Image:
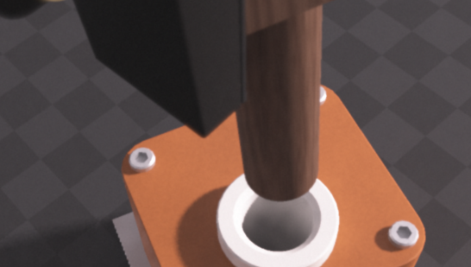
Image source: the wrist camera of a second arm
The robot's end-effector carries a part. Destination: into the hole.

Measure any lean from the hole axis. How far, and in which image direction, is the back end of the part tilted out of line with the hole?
4° to the left
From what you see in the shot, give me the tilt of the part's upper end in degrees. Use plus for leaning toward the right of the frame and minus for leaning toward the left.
-4°
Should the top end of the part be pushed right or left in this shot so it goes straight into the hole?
Right.
